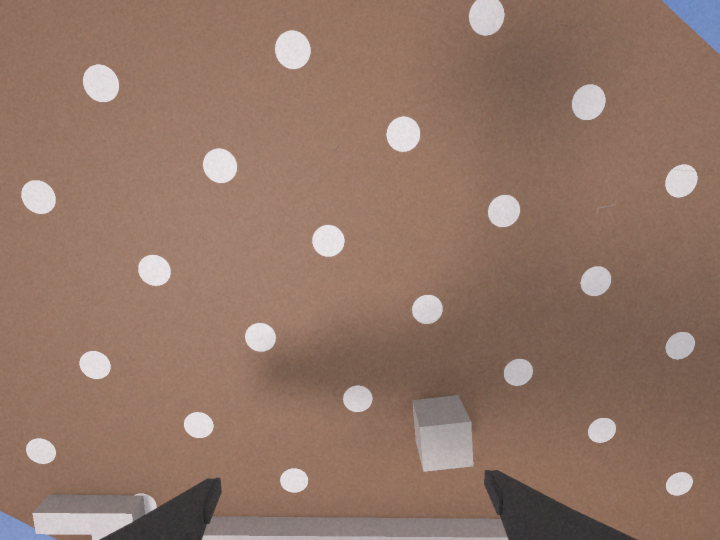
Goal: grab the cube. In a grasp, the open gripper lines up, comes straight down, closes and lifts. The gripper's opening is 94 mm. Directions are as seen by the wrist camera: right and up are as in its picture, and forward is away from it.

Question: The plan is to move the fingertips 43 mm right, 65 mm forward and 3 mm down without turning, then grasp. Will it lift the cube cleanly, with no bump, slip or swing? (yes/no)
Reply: yes

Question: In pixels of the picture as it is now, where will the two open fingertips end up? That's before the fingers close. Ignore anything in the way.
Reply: (348, 425) and (531, 420)
